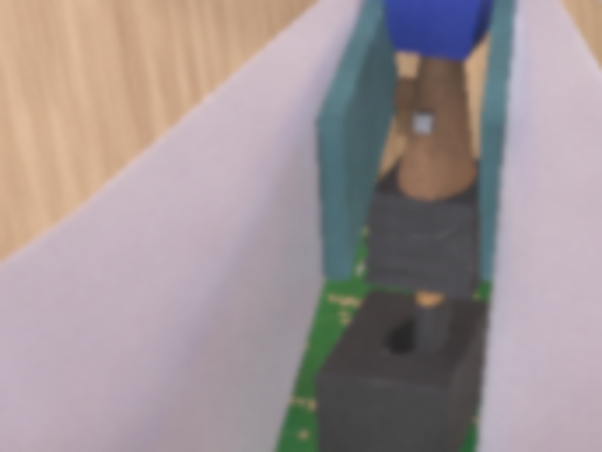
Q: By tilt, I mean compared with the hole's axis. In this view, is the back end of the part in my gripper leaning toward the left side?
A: No
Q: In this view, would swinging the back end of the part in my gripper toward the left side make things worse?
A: No
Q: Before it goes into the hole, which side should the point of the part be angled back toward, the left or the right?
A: It should be angled back toward the right.
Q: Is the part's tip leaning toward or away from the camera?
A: It's leaning toward the camera.
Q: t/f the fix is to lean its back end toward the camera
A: true
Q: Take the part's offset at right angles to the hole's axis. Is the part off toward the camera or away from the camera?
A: toward the camera
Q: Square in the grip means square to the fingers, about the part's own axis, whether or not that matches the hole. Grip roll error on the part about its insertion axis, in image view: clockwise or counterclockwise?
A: clockwise
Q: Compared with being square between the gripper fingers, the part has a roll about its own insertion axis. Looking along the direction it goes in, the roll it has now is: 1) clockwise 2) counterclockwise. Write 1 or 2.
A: 1
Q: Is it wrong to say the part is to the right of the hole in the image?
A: No
